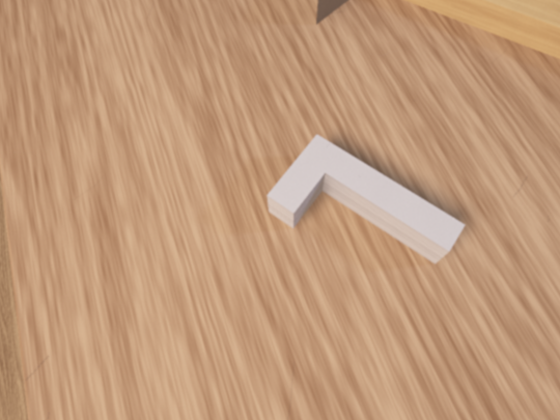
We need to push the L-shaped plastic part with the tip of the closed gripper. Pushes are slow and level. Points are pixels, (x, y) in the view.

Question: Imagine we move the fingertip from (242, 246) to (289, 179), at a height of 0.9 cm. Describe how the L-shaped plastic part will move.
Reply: It slides, and turns clockwise by about 20° (seen from above).
